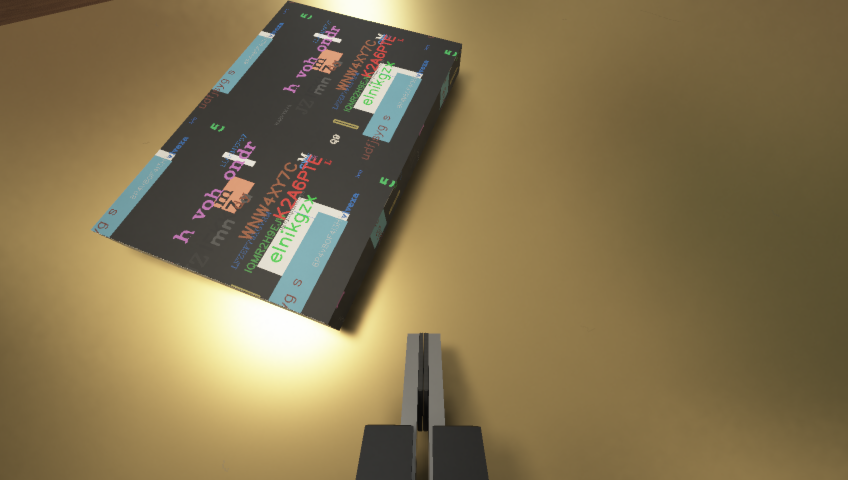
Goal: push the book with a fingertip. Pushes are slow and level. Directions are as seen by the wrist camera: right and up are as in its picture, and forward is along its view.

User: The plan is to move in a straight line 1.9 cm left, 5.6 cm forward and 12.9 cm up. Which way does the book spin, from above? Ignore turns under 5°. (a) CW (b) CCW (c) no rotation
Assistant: b

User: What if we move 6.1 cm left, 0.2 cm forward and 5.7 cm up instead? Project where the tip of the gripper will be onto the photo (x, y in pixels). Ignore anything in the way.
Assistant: (289, 226)

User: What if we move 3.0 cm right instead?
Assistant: (490, 352)
